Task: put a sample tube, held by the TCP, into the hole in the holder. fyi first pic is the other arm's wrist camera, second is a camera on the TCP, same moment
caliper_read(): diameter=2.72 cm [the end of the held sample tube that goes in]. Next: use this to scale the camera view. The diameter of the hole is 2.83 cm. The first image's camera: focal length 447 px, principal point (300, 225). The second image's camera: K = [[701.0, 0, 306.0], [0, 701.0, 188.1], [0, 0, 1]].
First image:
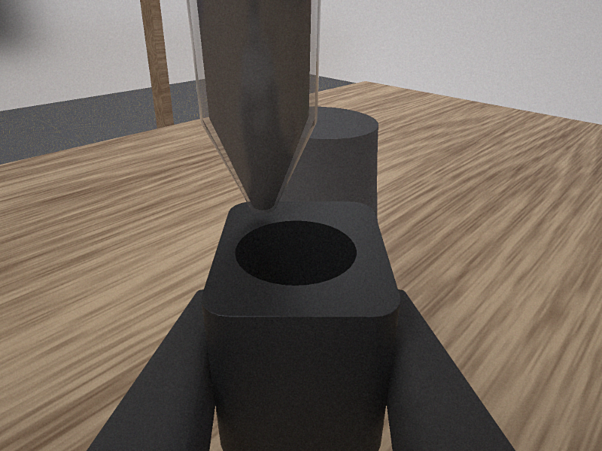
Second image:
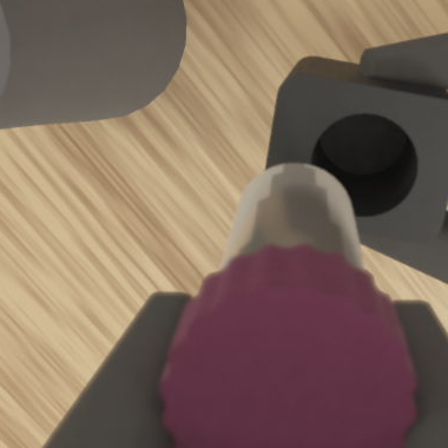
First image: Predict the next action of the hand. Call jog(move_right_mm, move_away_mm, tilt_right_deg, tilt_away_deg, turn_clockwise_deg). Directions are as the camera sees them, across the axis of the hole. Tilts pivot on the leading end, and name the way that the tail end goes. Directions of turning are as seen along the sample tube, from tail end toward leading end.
jog(7.8, -17.1, 0, 4, 0)
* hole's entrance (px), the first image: (295, 249)
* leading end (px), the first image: (263, 207)
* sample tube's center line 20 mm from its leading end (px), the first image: (260, 135)
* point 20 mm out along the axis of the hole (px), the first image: (295, 169)
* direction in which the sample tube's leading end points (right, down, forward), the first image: [-0.01, 0.84, 0.55]
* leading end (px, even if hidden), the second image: (295, 189)
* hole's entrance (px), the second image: (364, 166)
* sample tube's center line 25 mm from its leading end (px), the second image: (294, 220)
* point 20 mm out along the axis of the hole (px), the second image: (364, 187)
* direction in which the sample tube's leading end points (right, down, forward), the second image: [-0.01, -0.29, 0.96]
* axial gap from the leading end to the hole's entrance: 2.7 mm
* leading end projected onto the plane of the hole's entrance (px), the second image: (296, 186)
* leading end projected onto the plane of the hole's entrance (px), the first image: (263, 216)
